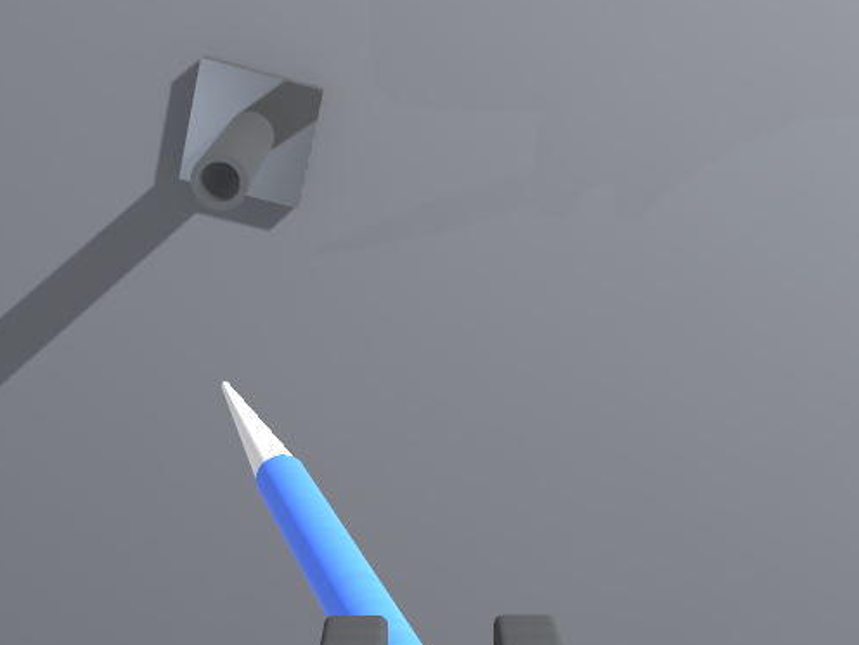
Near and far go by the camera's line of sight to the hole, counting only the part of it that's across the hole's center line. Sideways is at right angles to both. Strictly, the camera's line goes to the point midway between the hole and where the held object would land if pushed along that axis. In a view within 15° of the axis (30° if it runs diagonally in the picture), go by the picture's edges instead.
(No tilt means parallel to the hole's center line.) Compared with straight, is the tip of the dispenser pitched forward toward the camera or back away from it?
The tip is pitched back away from the camera.
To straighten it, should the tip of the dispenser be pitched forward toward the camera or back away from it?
The tip should be pitched forward toward the camera.
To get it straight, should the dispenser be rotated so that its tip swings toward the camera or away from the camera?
Toward the camera
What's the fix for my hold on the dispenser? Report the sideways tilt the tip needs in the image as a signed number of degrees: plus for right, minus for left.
13.2°
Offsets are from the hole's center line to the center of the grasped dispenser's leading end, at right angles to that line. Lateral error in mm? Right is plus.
14.5 mm
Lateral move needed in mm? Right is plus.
-14.5 mm
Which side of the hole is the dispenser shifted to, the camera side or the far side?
The far side, 29.5 mm.
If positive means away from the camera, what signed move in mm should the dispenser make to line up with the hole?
-29.5 mm
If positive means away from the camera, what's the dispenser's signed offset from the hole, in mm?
+29.5 mm
